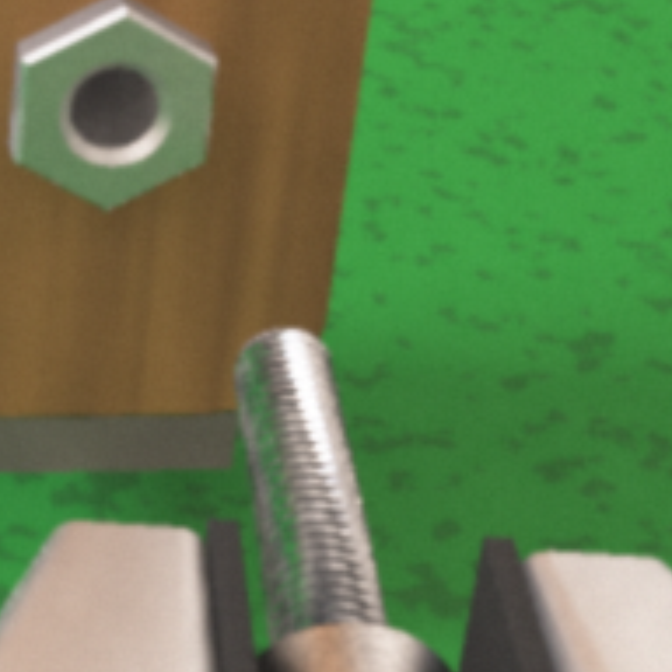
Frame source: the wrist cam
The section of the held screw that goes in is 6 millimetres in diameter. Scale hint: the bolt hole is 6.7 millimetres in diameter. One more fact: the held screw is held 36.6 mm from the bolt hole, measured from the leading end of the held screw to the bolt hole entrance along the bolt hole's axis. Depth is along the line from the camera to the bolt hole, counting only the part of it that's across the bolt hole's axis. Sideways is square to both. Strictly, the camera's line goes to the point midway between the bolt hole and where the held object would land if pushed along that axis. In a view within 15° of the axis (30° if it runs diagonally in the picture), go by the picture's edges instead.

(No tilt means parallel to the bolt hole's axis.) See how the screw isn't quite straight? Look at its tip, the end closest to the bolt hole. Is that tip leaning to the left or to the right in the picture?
Right

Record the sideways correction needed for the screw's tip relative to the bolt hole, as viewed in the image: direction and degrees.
Left, 8°

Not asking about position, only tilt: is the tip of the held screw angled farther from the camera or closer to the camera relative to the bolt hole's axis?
farther

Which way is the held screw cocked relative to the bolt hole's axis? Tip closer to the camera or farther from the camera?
farther
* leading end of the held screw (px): [283, 369]
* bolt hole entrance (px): [116, 113]
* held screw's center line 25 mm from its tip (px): [330, 642]
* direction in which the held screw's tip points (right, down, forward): [0.02, -0.43, 0.90]
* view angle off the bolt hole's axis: 28°
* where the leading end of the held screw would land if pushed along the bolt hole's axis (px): [165, 104]
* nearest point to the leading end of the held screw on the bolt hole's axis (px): [222, 381]
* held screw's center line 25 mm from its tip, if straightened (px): [403, 640]
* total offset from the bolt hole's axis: 4 mm
